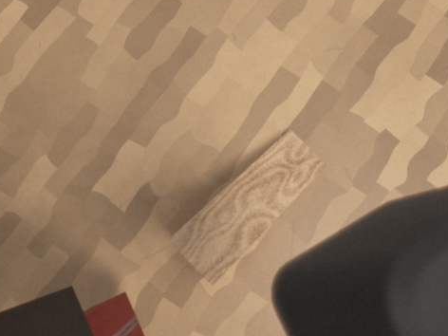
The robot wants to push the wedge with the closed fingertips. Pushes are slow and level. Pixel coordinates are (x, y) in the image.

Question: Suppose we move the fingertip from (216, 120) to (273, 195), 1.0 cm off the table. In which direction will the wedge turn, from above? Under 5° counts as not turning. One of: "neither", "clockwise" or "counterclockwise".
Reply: clockwise
